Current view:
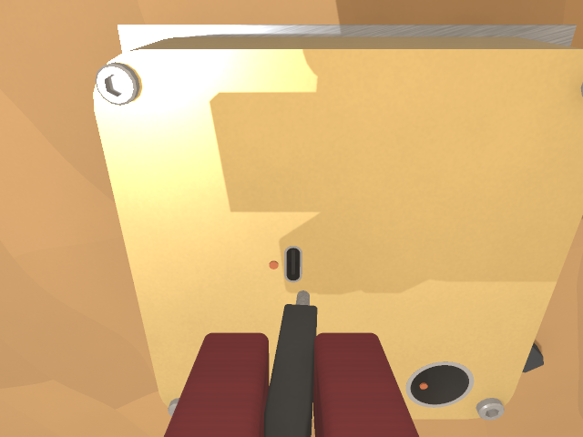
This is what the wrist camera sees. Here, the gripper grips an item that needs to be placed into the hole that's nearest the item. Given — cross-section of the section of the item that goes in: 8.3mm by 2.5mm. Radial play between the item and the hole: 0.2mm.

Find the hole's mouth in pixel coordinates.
[293, 264]
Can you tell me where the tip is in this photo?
[303, 307]
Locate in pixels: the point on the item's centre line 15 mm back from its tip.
[297, 360]
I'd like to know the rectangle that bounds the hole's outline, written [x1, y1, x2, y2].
[286, 247, 300, 280]
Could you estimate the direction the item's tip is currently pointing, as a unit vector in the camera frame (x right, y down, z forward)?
[0.09, -0.38, 0.92]
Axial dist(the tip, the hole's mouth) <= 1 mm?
no
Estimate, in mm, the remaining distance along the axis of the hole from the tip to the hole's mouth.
10.9 mm
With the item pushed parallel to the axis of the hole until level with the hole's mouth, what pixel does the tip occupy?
[302, 274]
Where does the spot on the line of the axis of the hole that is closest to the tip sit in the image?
[293, 296]
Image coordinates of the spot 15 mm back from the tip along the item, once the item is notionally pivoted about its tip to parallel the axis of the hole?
[305, 368]
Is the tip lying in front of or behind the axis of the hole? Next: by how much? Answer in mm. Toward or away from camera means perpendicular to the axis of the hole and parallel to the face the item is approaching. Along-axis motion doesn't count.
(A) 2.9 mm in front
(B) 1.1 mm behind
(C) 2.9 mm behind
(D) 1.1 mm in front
C
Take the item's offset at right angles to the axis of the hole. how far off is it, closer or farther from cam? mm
farther, 2.9 mm
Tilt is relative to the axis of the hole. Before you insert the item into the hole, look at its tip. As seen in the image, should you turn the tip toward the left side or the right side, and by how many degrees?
The left side, 5.2 degrees
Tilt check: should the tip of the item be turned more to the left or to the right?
left
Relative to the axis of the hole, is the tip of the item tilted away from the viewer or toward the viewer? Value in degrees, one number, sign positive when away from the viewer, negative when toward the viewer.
6.2
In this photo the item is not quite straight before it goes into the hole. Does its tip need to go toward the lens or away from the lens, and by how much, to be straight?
Toward the lens, 6.2°
